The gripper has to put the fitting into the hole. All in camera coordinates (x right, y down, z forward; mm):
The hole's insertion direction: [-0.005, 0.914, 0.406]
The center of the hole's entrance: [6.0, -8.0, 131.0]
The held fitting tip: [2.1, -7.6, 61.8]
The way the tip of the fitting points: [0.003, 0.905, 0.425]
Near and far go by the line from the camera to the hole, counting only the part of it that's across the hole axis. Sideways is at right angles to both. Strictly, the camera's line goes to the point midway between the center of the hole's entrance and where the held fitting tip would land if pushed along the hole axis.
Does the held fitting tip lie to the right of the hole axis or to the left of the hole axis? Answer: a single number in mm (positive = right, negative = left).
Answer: -1
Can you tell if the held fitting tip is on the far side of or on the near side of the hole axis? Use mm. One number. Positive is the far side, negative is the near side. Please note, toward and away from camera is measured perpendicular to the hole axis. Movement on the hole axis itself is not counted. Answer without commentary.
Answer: -64
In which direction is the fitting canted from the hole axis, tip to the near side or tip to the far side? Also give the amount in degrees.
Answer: far side, 1 degree
